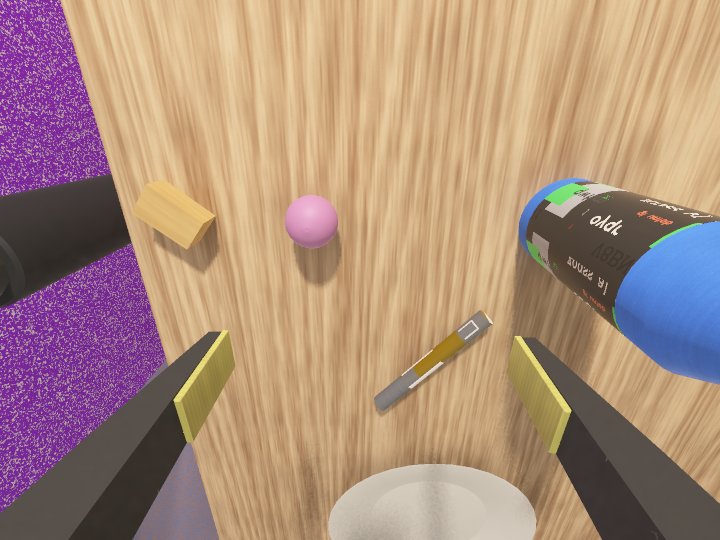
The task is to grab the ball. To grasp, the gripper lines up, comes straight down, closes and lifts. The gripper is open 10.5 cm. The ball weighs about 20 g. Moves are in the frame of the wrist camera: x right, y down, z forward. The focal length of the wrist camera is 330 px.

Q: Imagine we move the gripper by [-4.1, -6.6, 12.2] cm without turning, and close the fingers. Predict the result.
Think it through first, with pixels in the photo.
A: Open fingertips: [241, 222] and [380, 223]
Their height above the table: 2.3 cm
Way in: clear.
The fingers overlap it by 1.7 cm from their tips.
Width at the pads: 3.8 cm
Once gripped, the pads press on it about 10° from head-on.
Weight: about 20 g
Center of mass: [311, 222], 0.1 cm horizontally from the middle of where it's gripped
The pads can hold that.
Answer: It's held firmly, and lifts cleanly.
